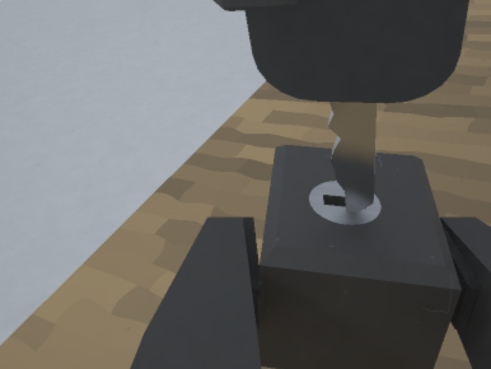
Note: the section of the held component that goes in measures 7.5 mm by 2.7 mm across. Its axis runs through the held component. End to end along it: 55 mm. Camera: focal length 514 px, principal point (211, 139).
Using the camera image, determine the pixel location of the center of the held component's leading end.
(352, 206)
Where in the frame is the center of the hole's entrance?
(344, 201)
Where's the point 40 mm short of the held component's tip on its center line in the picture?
(350, 23)
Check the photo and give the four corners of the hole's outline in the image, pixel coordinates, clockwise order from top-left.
(323, 194), (365, 198), (366, 209), (323, 204)
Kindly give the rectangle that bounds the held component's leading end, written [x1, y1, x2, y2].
[346, 200, 359, 212]
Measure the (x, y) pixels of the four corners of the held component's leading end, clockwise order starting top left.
(347, 200), (359, 201), (358, 212), (346, 211)
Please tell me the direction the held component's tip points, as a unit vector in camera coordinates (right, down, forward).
[0.19, 0.71, 0.68]
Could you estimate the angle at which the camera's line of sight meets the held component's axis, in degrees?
38°
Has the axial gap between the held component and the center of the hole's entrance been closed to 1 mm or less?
yes
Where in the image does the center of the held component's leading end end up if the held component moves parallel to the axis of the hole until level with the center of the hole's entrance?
(352, 208)
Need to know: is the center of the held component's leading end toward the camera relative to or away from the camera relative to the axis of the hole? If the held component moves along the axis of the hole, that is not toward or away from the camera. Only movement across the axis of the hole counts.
toward
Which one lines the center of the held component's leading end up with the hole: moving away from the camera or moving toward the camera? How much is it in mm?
away, 1.6 mm
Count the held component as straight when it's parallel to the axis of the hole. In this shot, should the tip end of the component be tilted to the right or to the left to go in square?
It should be tilted to the left.
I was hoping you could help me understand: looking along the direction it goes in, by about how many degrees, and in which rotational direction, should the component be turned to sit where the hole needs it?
7° counterclockwise
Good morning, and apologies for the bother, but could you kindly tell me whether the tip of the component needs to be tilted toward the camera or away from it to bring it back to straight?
Toward
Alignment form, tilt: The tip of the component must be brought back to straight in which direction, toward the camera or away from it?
The tip must be brought back 14° toward the camera.
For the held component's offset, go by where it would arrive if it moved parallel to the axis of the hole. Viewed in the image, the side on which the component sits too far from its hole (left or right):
Right
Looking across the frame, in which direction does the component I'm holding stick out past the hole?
To the right.
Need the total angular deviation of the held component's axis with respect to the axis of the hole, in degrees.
16°
